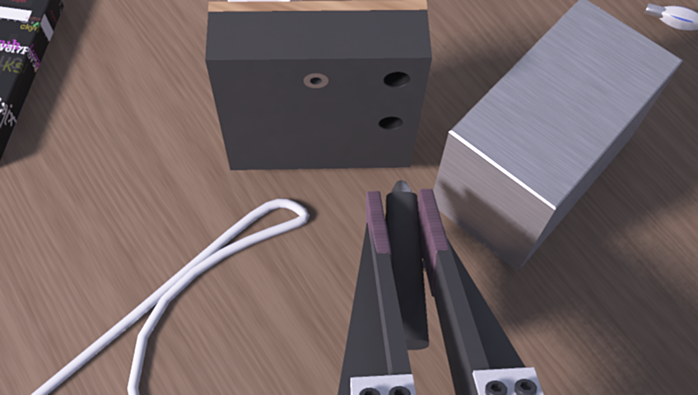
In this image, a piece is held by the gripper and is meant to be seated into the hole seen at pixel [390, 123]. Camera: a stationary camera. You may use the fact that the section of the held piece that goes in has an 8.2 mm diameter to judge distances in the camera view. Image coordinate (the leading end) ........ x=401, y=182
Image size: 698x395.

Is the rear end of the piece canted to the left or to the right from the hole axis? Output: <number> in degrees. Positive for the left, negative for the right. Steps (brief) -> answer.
Leading end at x=401, y=182
50 mm back along its center line: x=404, y=302
If it were straight, that would be at x=410, y=302
The difference has a component of 5.6 px to the left
At about 2.73 px/mm, that's 5.6 / 2.73 = 2.1 mm
Its rear end leans asin(2.1 / 50) = 2° that way, so its leading end points to the right
Answer: 2

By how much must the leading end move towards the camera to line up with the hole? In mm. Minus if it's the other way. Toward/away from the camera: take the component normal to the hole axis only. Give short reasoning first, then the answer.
Leading end at x=401, y=182, hole at x=390, y=123
Gap along the axis ≈ 21.3 mm
Pushed straight in, it lands at x=397, y=136
Its miss has a component of 13.7 px further from the camera
Scale that way ≈ 1.31 px/mm
Offset = 13.7 / 1.31 = 10.5 mm
Answer: 10.5
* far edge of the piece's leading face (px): x=401, y=185
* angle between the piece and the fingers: 28°
